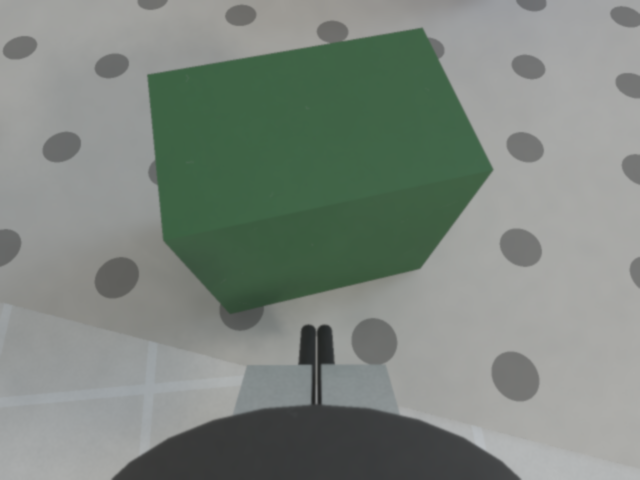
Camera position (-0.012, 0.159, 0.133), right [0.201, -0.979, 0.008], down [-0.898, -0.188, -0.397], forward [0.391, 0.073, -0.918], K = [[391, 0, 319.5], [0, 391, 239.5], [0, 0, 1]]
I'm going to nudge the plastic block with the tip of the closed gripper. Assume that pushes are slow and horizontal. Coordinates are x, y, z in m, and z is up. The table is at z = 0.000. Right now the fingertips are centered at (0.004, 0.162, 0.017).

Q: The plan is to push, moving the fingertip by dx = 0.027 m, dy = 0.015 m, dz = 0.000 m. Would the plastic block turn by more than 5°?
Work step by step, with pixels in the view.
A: The push goes from (316, 347) to (286, 251).
In the view, it goes mostly up.
The center of mass is at (312, 192). Projected to the push's height, it's at (312, 214).
The push's line passes left of the center of mass.
Pushing up, left of the center of mass, turns it clockwise.
Answer: Yes.

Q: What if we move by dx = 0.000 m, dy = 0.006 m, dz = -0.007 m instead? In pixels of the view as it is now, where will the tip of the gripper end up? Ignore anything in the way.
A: (297, 346)

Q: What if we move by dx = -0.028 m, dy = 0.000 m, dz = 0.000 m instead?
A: (294, 456)

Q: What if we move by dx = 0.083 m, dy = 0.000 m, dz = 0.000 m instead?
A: (362, 123)

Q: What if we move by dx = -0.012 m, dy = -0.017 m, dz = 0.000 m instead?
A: (367, 401)
